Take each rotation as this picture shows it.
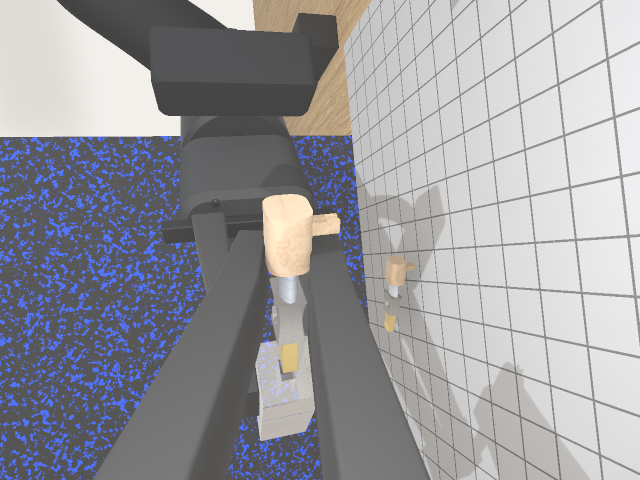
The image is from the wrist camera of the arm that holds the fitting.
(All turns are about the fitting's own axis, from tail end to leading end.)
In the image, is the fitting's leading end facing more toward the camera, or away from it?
away
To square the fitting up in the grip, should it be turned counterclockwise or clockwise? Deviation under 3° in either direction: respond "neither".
clockwise
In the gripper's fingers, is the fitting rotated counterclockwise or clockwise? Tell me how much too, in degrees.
14° counterclockwise
